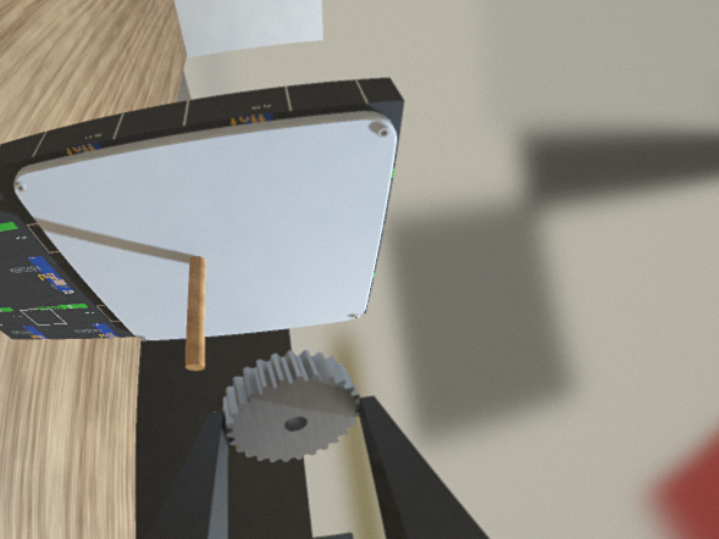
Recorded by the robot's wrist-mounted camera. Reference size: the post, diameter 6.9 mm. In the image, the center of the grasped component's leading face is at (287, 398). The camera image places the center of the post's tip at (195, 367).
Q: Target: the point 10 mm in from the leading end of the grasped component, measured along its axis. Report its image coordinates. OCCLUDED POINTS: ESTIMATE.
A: (295, 421)
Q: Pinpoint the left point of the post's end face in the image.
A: (185, 367)
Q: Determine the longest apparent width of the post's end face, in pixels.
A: 19 px
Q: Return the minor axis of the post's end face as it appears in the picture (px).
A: 6 px
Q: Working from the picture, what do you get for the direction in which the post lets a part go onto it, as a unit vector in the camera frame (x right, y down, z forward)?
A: [-0.09, -0.76, 0.64]
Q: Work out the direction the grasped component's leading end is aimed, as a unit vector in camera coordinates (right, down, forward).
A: [-0.20, -0.36, 0.91]
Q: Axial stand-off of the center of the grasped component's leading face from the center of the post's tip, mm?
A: 15 mm
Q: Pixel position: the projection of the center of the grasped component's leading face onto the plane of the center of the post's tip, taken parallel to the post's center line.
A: (283, 355)
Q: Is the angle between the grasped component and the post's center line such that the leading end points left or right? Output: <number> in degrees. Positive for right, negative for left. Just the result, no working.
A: -5
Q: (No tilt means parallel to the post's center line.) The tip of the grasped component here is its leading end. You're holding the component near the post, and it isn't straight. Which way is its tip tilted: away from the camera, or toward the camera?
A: away
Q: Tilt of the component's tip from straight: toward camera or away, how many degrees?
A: Away, 28°
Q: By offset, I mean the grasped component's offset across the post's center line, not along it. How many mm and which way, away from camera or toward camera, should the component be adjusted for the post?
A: 9 mm away from the camera.
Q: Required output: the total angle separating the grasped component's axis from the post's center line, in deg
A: 28 degrees
